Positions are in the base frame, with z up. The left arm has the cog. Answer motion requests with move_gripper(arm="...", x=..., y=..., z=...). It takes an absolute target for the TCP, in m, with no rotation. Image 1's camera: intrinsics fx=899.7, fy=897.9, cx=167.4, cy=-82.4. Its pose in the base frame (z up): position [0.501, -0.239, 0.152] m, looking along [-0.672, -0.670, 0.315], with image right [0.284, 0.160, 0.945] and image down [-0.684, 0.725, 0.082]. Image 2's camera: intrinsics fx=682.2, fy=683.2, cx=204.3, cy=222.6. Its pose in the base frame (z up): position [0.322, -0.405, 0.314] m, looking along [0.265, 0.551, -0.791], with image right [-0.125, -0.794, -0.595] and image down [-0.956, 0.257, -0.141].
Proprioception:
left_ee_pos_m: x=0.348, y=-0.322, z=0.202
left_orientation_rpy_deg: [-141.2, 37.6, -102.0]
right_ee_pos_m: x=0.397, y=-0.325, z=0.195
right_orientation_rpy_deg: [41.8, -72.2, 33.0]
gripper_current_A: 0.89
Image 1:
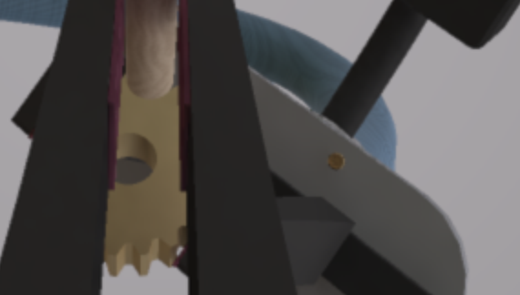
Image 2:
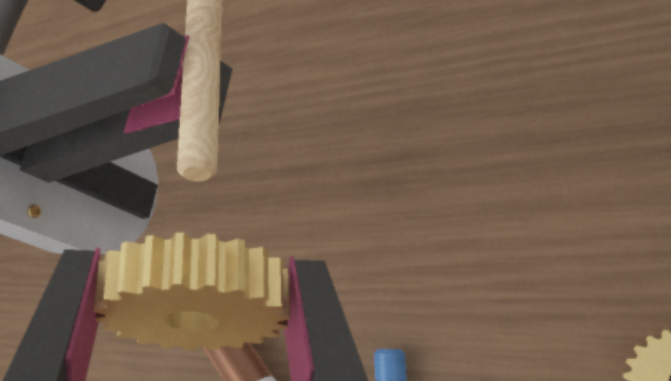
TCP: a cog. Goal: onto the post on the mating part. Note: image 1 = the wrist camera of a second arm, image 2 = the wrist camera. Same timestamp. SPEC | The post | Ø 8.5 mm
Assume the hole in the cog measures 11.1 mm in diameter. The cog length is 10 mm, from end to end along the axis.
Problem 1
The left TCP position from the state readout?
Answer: x=0.348, y=-0.322, z=0.202
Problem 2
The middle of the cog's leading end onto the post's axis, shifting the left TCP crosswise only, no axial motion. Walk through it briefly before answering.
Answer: Now at x=0.348, y=-0.322, z=0.202
Move by x=0.001, y=-0.003, z=0.004
x: 0.348 + 0.001 = 0.349
y: -0.322 - 0.003 = -0.325
z: 0.202 + 0.004 = 0.206
So: move_gripper(arm="left", x=0.349, y=-0.325, z=0.206)
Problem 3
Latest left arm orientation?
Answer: [-141.2, 37.6, -102.0]
